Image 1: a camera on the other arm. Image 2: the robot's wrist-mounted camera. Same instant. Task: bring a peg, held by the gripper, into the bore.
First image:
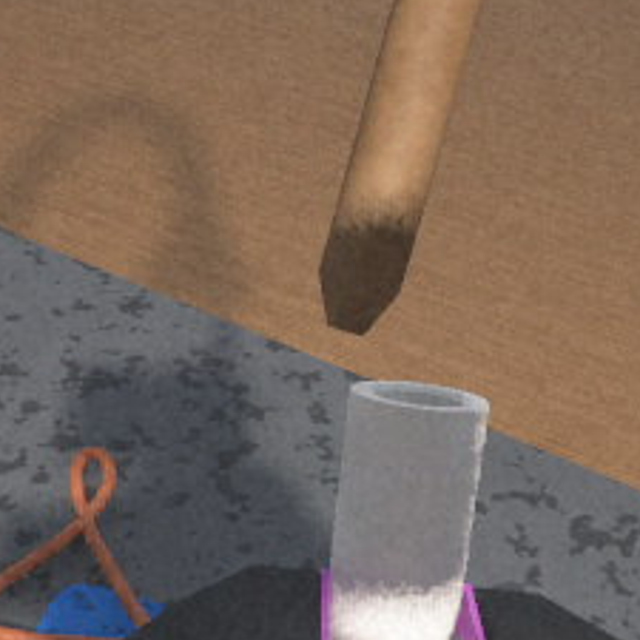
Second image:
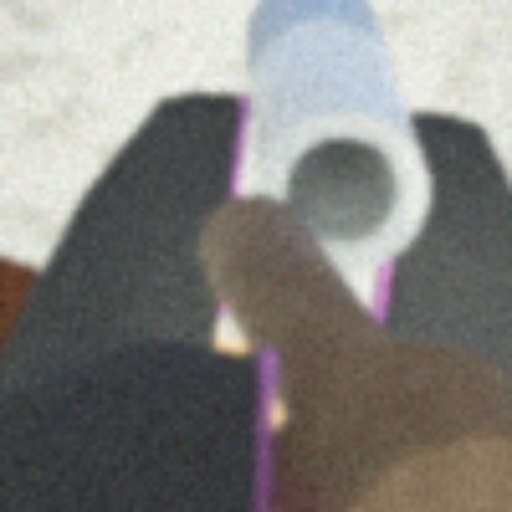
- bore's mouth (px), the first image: (419, 394)
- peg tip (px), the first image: (345, 330)
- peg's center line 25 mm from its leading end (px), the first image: (423, 53)
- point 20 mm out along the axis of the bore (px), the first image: (448, 173)
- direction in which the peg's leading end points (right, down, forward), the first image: [-0.27, 0.96, 0.12]
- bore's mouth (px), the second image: (341, 193)
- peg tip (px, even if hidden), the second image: (240, 225)
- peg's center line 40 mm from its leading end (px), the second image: (387, 454)
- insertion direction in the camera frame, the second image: [-0.02, -0.31, 0.95]
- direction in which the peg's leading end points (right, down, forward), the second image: [-0.20, -0.23, 0.95]
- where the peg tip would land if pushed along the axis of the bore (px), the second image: (239, 199)
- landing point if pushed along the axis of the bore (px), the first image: (338, 388)
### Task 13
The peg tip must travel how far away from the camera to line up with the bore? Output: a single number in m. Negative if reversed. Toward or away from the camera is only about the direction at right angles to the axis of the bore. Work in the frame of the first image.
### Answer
0.0017
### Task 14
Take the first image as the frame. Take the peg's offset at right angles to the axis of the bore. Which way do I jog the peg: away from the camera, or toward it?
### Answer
away
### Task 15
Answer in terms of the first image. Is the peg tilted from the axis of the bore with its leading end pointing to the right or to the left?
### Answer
left
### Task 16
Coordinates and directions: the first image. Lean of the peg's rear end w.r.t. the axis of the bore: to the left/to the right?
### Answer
right
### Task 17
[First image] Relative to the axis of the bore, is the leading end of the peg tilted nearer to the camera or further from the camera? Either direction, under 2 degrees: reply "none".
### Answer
nearer
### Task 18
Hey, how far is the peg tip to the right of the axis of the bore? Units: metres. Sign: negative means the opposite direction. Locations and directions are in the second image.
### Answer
-0.0076
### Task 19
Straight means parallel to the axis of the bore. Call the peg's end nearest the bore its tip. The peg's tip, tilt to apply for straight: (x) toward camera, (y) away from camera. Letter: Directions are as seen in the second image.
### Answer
x
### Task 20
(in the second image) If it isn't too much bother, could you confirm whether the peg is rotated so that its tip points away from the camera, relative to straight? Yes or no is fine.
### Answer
Yes
